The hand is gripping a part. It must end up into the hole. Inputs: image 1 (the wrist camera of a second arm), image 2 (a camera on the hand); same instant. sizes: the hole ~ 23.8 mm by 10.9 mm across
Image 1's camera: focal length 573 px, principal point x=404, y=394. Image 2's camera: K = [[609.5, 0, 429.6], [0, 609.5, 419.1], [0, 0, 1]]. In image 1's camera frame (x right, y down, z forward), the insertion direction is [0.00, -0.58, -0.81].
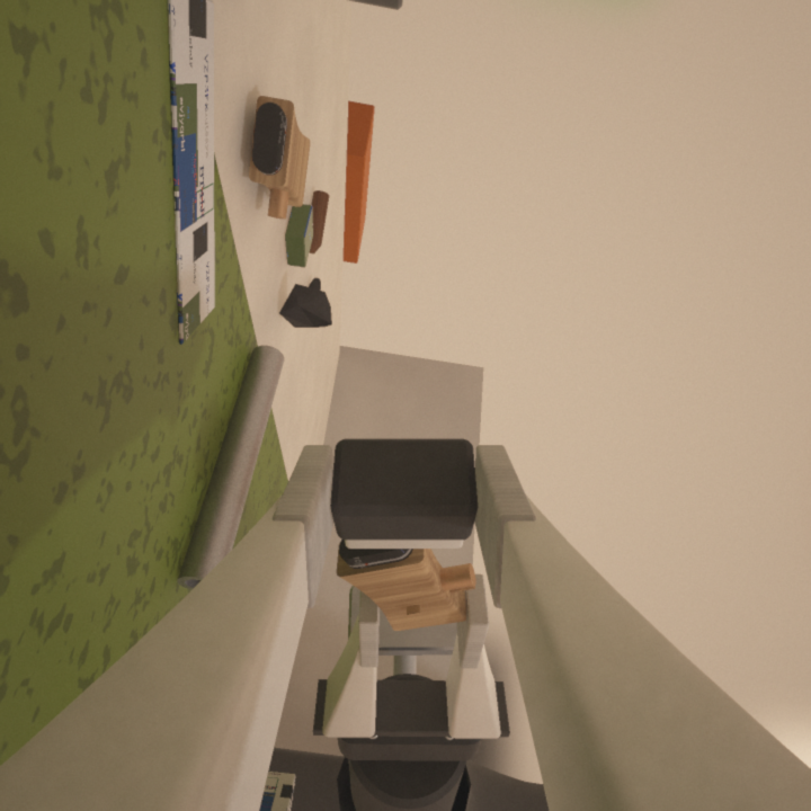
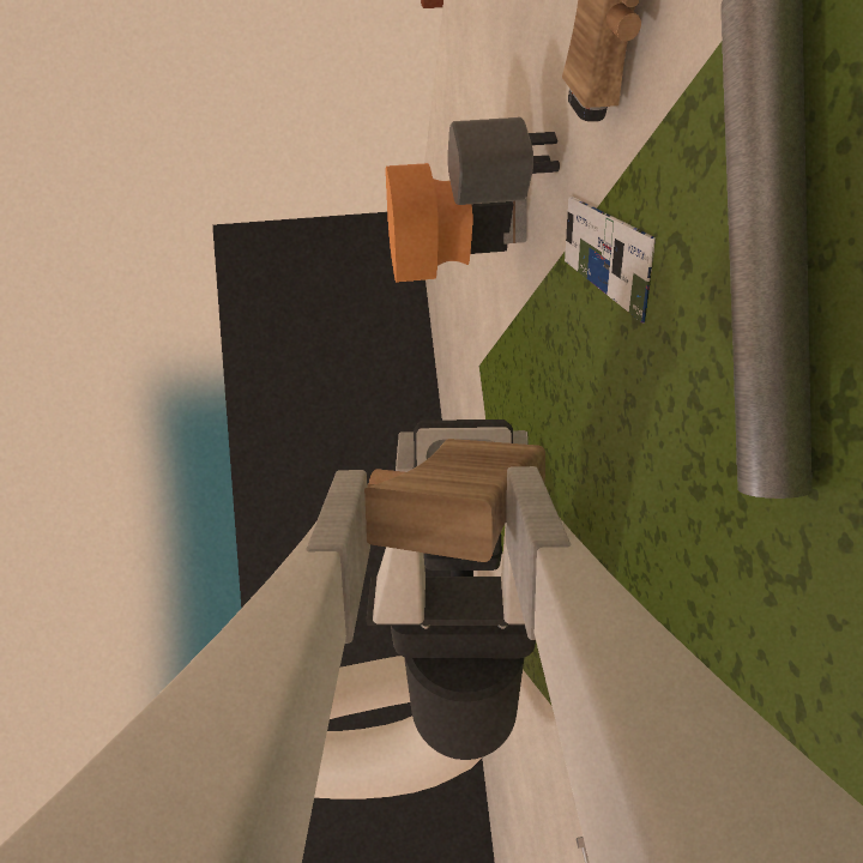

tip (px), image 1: x=371, y=540
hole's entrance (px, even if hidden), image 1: x=404, y=517
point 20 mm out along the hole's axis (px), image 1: x=404, y=545
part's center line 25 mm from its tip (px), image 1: x=401, y=576
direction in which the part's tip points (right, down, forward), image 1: [-0.36, -0.64, -0.68]
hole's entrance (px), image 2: x=463, y=456
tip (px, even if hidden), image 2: x=499, y=458
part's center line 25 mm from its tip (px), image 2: x=469, y=484
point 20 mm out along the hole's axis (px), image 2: x=464, y=465
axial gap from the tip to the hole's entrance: 22 mm
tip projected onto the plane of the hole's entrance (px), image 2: x=494, y=449
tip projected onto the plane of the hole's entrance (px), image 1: x=367, y=509

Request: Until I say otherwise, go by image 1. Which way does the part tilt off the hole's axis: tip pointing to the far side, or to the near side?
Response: far side

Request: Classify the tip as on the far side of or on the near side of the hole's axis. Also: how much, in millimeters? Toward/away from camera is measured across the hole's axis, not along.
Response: far side, 3 mm

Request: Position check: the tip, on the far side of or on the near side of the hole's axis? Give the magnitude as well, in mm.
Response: far side, 3 mm

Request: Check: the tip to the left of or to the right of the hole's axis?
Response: left

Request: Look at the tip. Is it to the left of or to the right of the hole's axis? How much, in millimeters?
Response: left, 10 mm

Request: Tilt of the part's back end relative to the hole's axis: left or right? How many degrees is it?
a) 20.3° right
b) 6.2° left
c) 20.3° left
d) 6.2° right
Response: a

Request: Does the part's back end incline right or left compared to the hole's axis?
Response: right
